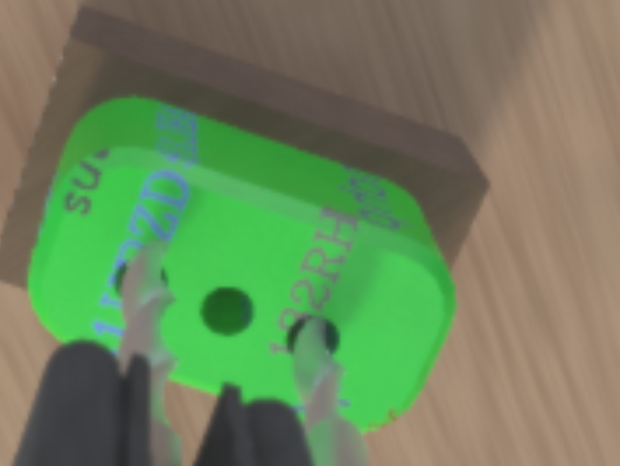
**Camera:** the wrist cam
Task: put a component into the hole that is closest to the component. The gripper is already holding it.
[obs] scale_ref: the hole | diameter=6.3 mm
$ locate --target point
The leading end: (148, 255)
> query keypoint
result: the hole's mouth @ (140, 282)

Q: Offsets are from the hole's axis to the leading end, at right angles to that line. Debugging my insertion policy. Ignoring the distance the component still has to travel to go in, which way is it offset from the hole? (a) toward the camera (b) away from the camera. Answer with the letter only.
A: a
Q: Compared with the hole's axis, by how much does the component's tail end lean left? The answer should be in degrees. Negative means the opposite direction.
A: -1
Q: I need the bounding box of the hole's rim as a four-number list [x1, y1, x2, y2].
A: [113, 257, 167, 307]
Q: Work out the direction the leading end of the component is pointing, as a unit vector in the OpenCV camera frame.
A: [0.01, -0.32, 0.95]
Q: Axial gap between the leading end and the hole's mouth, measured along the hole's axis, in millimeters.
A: 0.2 mm
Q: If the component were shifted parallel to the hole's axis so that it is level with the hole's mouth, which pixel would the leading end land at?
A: (148, 254)
